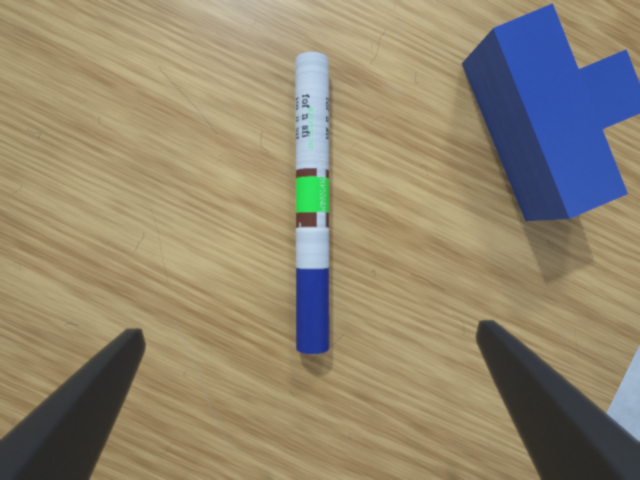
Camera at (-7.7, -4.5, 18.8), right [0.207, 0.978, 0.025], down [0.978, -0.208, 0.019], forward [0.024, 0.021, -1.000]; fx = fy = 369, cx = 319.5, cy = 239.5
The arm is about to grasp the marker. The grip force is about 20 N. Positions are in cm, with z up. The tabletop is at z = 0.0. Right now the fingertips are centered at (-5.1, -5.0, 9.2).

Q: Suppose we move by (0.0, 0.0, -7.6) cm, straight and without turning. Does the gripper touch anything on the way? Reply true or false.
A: false

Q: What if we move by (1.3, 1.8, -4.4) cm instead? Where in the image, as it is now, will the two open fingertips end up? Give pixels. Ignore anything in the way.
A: (250, 326) and (476, 321)

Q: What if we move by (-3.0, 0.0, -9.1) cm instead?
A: (213, 228) and (384, 225)

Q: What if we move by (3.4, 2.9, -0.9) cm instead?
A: (284, 423) and (582, 414)
